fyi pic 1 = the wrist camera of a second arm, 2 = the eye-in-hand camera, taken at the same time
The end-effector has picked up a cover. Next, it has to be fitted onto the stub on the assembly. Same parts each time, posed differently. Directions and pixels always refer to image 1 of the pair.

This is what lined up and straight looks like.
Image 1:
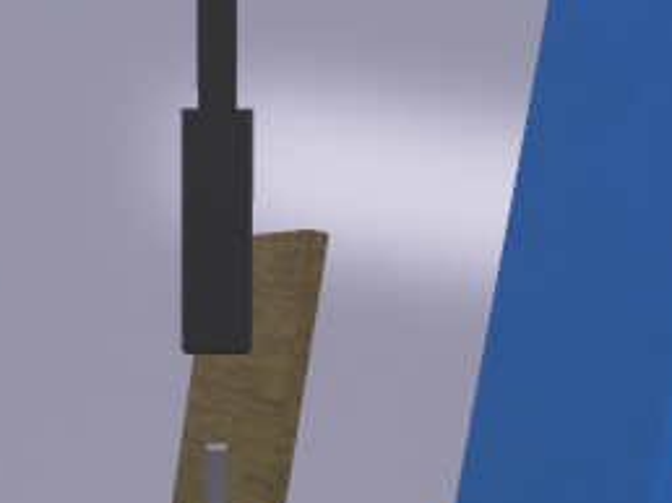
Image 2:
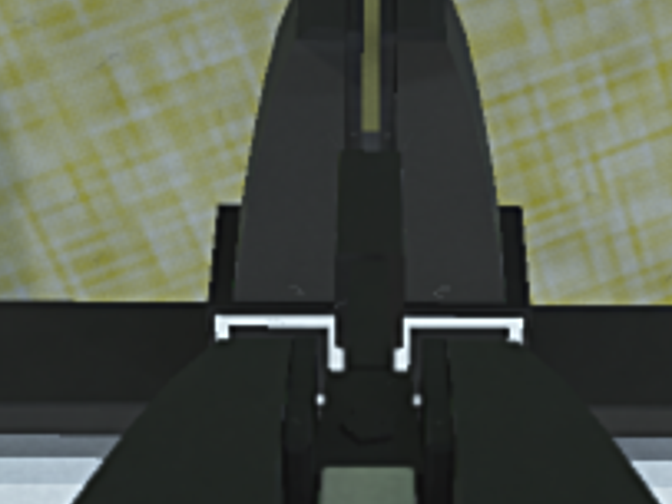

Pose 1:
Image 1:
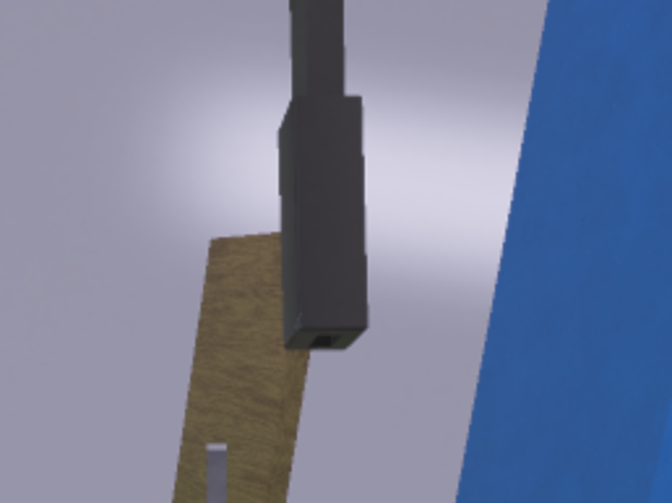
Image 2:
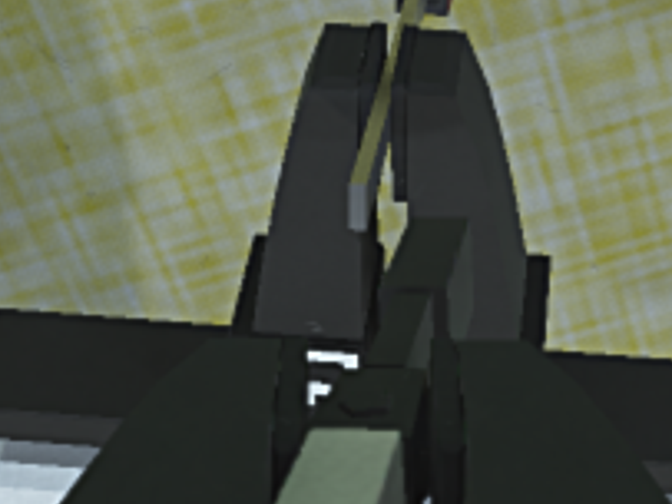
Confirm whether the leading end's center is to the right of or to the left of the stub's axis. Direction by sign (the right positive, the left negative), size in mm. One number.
9.2
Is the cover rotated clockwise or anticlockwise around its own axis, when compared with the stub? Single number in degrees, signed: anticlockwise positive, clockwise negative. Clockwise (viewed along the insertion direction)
6
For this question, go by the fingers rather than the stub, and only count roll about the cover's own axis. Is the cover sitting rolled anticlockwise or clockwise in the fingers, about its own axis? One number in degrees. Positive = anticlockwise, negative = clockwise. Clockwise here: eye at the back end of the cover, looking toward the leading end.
4
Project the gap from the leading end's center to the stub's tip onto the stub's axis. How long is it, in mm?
9.0 mm

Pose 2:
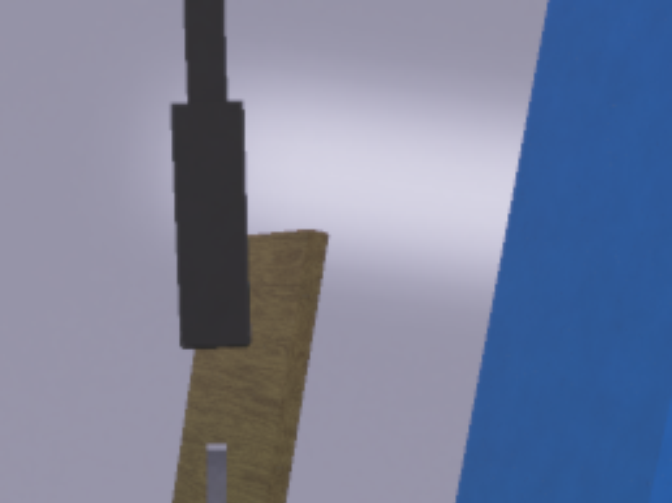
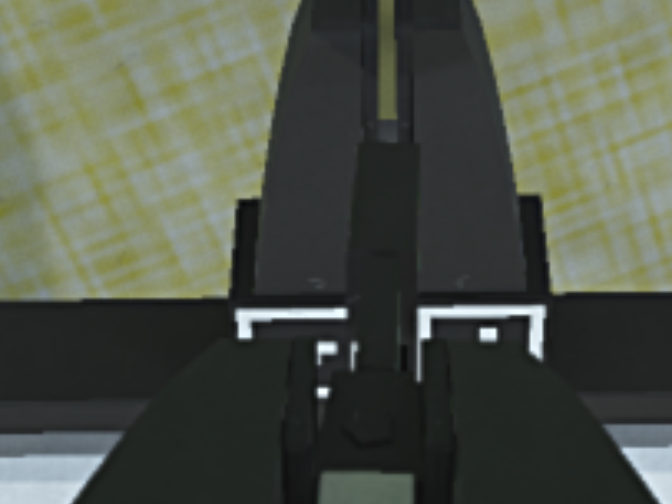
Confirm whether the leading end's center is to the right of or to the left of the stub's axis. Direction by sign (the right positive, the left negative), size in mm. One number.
0.0
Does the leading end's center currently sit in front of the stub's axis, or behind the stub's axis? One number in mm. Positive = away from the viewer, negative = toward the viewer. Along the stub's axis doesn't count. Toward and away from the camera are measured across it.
0.0
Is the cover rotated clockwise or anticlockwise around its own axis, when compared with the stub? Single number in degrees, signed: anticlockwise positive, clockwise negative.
-1
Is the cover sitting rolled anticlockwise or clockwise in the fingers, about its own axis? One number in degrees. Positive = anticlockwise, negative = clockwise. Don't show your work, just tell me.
0
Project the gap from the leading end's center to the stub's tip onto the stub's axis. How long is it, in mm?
8.6 mm

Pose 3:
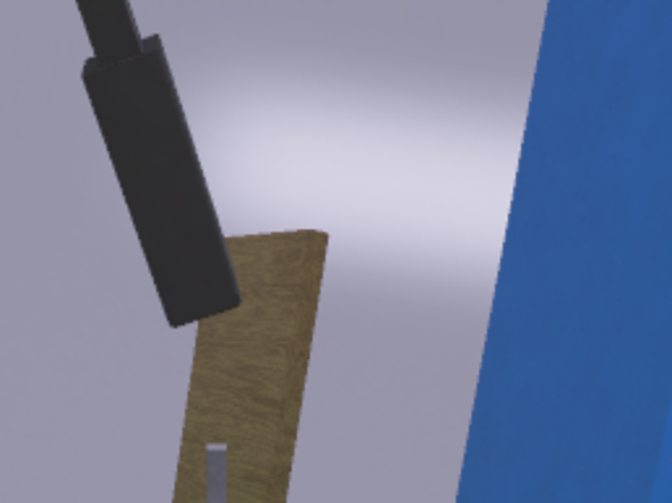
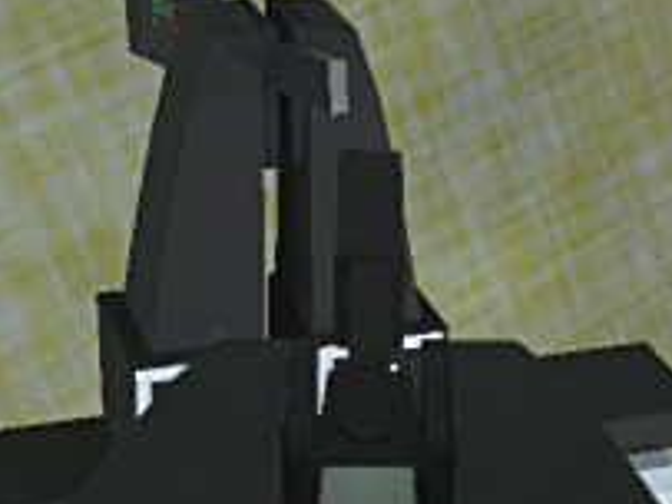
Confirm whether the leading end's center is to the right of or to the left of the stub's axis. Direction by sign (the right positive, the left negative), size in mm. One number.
-1.0
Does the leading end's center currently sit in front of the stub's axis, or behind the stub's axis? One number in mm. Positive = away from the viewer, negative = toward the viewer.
-8.4
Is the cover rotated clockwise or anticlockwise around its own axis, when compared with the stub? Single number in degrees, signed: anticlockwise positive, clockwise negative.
0
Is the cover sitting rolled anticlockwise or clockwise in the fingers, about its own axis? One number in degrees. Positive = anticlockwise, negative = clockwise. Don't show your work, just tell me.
0
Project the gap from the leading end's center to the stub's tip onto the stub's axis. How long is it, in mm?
12.2 mm

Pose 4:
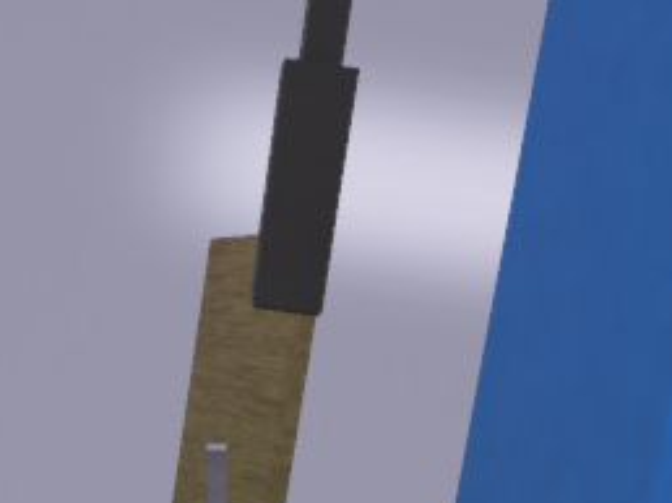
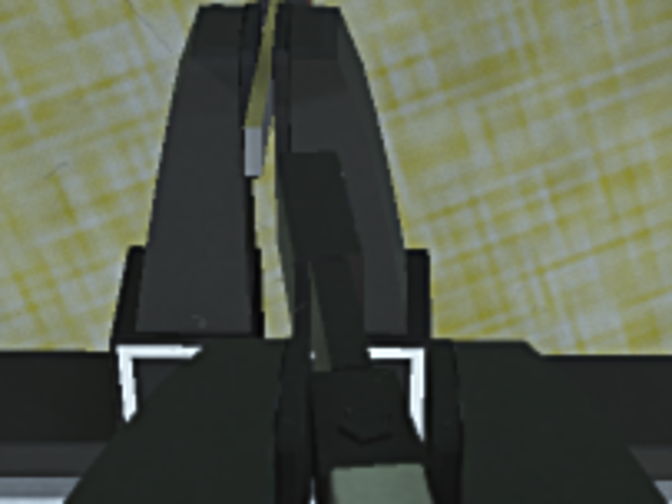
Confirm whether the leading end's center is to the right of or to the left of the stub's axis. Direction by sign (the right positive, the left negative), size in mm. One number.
5.7
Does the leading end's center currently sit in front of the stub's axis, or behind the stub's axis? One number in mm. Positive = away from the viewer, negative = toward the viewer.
0.2
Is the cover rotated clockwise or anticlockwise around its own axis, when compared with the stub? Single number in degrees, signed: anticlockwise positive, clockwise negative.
0
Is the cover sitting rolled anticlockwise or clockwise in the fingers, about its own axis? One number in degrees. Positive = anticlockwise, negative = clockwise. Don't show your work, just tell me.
0
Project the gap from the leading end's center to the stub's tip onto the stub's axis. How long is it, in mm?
11.9 mm
